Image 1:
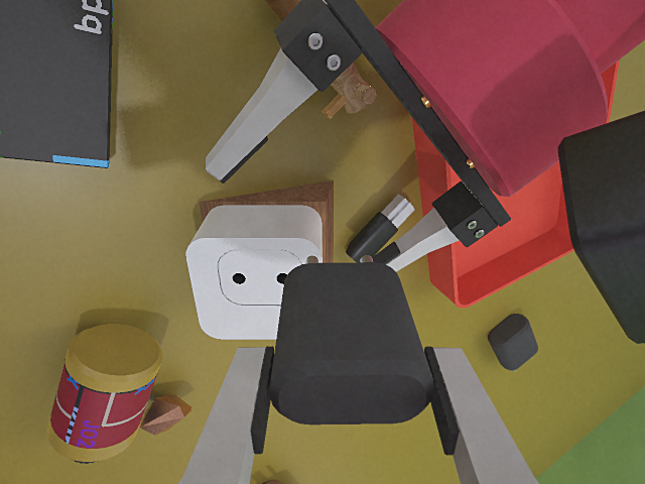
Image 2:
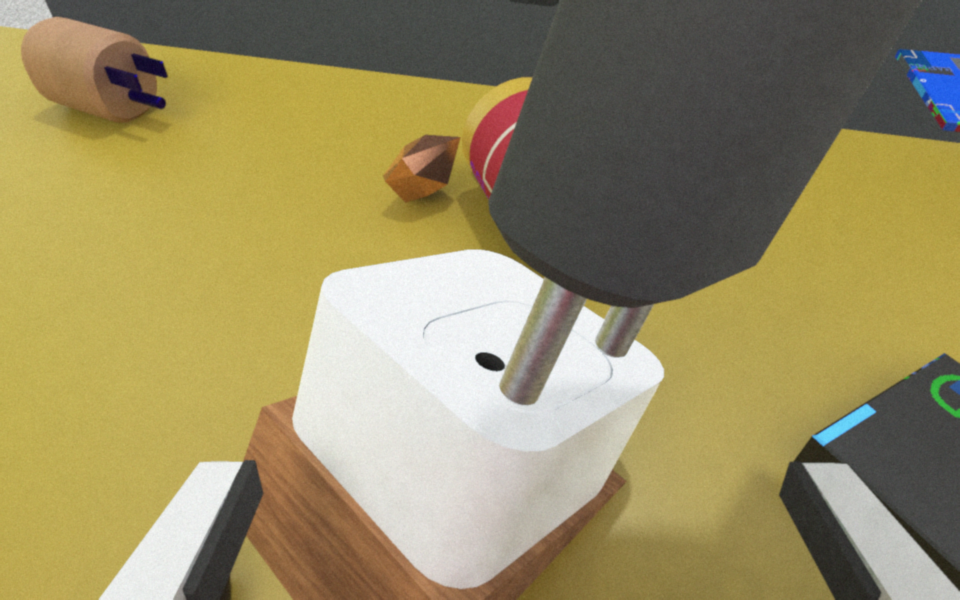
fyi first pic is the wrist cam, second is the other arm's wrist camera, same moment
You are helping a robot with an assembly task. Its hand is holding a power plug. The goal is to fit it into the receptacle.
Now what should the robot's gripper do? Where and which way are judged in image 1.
Swing the power plug's rear end 2.0° further from the camera, pivoting on its tip. Move the power plug 29 mm to the left and 28 mm further from the camera. Then push it straight in.
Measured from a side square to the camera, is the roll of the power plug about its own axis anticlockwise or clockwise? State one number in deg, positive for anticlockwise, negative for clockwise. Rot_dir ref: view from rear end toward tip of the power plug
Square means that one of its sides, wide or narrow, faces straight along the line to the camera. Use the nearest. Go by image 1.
-5.3
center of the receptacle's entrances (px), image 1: (261, 278)
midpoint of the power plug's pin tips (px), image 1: (339, 260)
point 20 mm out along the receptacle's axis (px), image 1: (253, 308)
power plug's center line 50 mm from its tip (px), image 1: (348, 363)
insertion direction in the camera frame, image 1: [0.01, -0.49, 0.87]
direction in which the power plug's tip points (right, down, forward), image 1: [-0.01, -0.46, 0.89]
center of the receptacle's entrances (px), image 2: (522, 349)
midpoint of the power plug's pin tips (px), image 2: (567, 369)
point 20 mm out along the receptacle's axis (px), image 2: (560, 256)
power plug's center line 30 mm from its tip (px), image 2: (693, 117)
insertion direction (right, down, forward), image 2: [-0.30, 0.84, 0.45]
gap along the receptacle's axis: 22 mm
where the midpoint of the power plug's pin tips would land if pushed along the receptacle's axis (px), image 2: (504, 505)
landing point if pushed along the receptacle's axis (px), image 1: (337, 230)
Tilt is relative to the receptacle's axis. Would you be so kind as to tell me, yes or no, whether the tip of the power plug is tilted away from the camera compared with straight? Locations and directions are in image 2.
Yes
